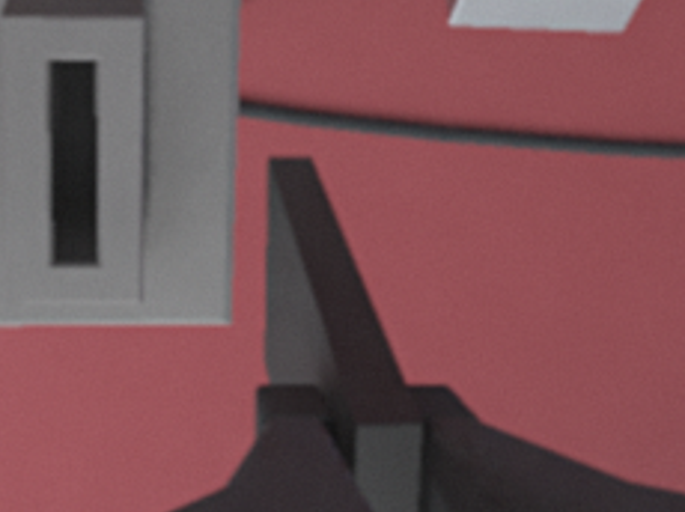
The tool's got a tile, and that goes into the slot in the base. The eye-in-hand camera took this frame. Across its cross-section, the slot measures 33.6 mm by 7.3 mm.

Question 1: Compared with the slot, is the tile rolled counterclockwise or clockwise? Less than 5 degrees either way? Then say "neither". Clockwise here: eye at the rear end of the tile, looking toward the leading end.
neither
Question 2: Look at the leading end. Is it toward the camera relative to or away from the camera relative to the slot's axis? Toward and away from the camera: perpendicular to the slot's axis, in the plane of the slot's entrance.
Away
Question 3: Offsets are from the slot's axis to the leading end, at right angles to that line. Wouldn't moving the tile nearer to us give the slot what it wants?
Yes
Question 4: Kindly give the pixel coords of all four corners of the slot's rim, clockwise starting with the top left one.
[48, 61], [97, 61], [98, 264], [51, 264]
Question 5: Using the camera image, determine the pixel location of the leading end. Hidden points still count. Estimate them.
[286, 260]
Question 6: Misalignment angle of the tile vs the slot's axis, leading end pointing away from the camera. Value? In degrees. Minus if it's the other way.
+0.5
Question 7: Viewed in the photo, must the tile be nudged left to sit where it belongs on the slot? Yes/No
Yes
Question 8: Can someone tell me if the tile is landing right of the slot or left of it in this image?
It's landing right of it.
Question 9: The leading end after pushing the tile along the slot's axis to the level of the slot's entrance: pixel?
[276, 219]
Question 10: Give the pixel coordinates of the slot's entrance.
[73, 165]
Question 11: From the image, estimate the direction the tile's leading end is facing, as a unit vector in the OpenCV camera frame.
[-0.06, -0.31, 0.95]
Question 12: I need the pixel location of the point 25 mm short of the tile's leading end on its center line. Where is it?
[311, 339]
